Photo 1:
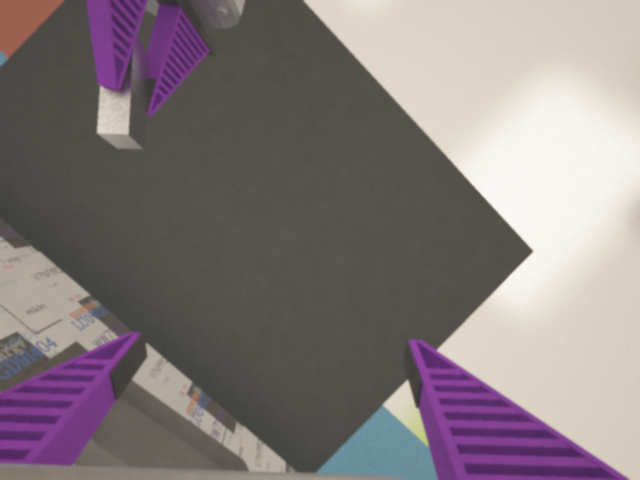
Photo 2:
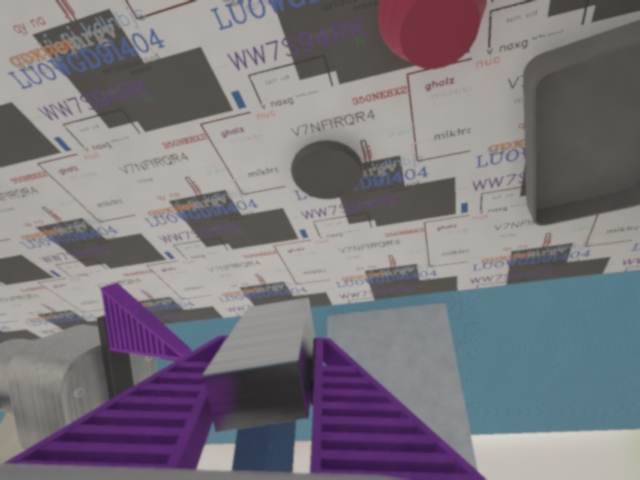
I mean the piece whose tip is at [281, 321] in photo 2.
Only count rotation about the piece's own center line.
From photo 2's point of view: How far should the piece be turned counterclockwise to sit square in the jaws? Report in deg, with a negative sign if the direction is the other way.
-10.9

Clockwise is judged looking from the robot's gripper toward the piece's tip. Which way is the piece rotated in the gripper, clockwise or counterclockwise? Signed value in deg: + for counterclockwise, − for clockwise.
10.9
